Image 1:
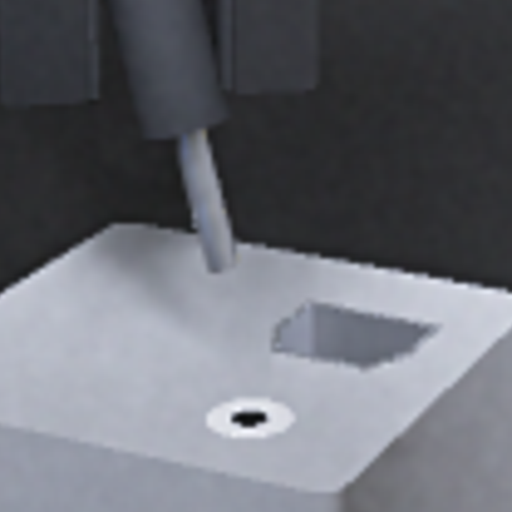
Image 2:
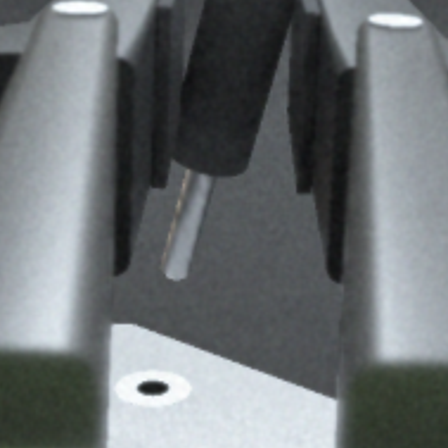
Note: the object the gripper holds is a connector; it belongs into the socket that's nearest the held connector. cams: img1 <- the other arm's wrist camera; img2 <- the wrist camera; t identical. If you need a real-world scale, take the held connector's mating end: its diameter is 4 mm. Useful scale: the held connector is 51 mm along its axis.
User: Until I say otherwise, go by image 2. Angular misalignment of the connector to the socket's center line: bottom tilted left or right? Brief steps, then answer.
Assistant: Bottom at [173, 273]
30 mm back along its center line: [230, 71]
If it were straight, that would be at [180, 52]
The difference has a component of 49.7 px right
At about 7.93 px/mm, that's 49.7 / 7.93 = 6.3 mm
Its tail end leans asin(6.3 / 30) = 12° that way, so its bottom points left
Final answer: Left

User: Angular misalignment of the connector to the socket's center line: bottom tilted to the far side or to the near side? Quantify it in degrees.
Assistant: Far side, 10°

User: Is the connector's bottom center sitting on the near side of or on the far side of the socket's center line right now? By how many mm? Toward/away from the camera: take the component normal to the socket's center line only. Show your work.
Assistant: Image 2: bottom at [173, 273], socket at [153, 388]
Image 1: bottom at [223, 268], socket at [249, 418]
Let g be the gap along the axis, d the offset away from image 2's camera, and s the offset to the right in image 2
s ≈ 2.4 mm
In image 2 it looks 14.7 mm out along the axis: 0.89 g + 0.45 d = 14.7
In image 1 it looks 17.8 mm out along the axis: 0.9 g - 0.43 d - 0.09 s = 17.8
Solving: g = 18.3 mm, d = -3.6 mm
Final answer: Near side, 3.6 mm

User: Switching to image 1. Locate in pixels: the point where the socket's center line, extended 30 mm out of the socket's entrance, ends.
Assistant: [248, 184]

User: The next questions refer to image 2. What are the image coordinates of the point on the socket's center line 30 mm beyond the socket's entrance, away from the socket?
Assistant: [158, 180]

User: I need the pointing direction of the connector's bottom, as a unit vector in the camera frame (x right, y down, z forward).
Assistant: [-0.26, 0.90, 0.36]

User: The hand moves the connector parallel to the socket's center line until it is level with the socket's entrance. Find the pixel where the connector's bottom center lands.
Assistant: [170, 400]

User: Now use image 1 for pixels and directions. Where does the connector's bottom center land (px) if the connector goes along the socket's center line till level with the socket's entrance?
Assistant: [224, 408]

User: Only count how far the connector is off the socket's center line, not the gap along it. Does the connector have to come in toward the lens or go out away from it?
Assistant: in

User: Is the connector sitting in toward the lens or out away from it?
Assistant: out

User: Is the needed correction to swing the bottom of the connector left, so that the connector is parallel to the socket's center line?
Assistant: Yes

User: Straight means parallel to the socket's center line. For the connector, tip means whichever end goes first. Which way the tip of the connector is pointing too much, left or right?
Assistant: It points too much to the right.
